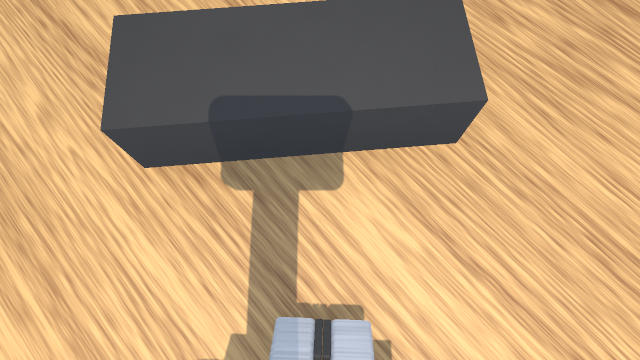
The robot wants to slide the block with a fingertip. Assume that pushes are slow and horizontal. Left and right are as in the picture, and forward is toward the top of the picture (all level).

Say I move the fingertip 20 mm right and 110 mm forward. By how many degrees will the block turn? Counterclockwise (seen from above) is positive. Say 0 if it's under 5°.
36
